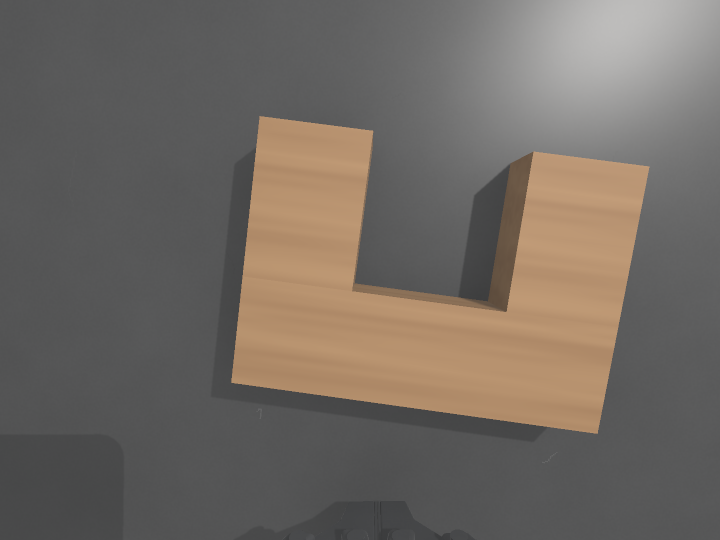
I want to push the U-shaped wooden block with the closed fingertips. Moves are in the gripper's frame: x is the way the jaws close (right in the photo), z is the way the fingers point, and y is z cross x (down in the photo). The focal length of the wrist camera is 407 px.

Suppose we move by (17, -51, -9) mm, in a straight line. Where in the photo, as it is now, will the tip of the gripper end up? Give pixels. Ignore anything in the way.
(436, 361)

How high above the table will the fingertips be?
16 mm

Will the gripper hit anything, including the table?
Yes.
